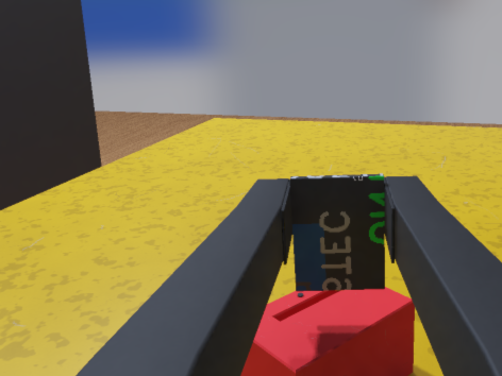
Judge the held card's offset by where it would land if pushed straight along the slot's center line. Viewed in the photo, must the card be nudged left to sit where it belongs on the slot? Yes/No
Yes

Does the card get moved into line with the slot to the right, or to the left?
left

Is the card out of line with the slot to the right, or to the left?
right

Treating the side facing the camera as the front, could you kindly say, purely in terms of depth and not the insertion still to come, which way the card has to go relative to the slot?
Toward the back

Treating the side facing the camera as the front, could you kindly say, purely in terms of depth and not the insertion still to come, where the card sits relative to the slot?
In front of it

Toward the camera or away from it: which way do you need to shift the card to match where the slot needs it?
Away

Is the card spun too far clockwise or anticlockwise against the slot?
clockwise

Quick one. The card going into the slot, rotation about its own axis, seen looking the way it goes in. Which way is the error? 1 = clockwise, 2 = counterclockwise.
1
